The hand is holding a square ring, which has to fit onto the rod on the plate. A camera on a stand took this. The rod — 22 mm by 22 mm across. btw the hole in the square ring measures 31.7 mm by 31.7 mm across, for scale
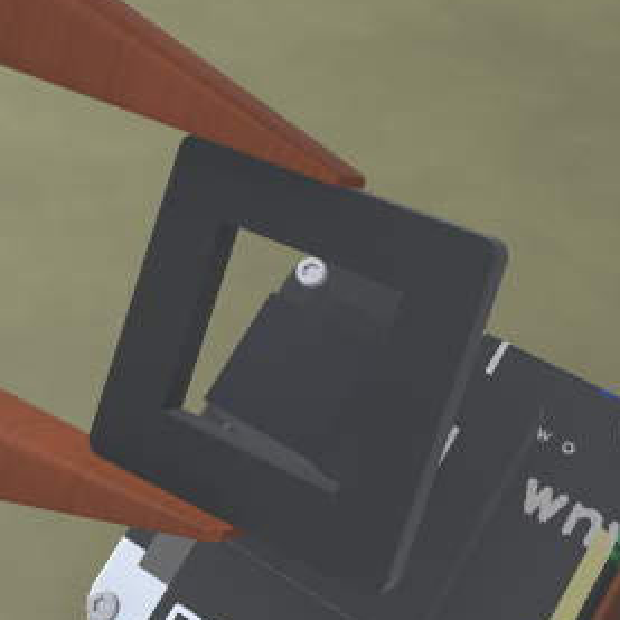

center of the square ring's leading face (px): [295, 352]
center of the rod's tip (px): [289, 372]
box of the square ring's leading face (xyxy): [106, 132, 514, 593]
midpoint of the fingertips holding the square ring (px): [293, 359]
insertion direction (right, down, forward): [0.31, 0.45, 0.84]
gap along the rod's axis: 0.018 m
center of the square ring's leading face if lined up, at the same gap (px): [258, 334]
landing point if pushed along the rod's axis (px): [324, 390]

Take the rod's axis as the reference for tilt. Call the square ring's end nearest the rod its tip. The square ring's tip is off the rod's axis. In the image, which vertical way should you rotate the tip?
Down

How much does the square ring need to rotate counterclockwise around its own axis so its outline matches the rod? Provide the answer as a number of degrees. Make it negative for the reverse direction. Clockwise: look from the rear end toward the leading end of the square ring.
-4

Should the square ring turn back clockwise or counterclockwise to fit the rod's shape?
clockwise

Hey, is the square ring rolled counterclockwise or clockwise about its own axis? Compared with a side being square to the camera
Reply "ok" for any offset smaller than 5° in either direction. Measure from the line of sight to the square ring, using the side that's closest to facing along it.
clockwise

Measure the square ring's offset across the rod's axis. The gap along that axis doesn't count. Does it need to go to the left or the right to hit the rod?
left

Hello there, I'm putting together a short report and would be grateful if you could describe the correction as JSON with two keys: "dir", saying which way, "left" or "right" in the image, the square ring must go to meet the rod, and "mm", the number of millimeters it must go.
{"dir": "left", "mm": 6}

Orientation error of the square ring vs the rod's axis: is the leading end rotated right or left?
right

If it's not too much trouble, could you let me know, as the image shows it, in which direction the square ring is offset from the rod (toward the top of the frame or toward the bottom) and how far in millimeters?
Toward the bottom of the frame, 4 mm

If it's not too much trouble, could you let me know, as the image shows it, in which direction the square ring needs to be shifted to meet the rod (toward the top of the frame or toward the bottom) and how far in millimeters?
Toward the top of the frame, 4 mm
